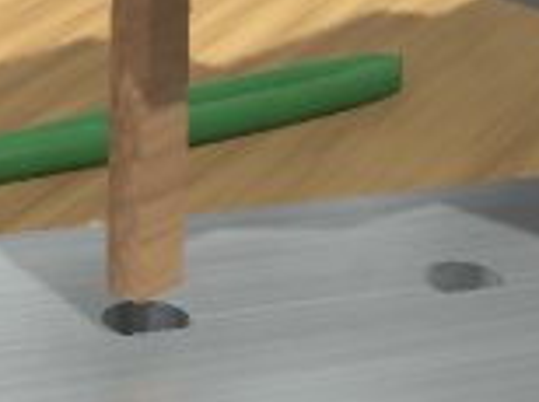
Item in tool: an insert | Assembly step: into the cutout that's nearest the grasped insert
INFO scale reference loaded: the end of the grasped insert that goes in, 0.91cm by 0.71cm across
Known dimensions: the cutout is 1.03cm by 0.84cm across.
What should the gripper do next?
Tilt the insert's back end 3 degrees right, pivoting on its bottom. Twist it 30 degrees clockwise, as seen from its back end. Shift the insert 2.3 mm away from the camera. Then push it straight in.

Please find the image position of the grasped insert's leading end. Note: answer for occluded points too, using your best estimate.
(145, 286)

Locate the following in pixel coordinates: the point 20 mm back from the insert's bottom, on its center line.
(149, 119)

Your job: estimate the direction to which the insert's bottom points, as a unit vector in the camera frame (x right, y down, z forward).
[-0.03, 0.98, 0.19]

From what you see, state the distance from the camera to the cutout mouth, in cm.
28.1 cm

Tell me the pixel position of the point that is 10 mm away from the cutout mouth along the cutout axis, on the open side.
(152, 239)

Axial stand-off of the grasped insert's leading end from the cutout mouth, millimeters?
5.1 mm

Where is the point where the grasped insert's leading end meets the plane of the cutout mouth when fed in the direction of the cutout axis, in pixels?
(142, 328)
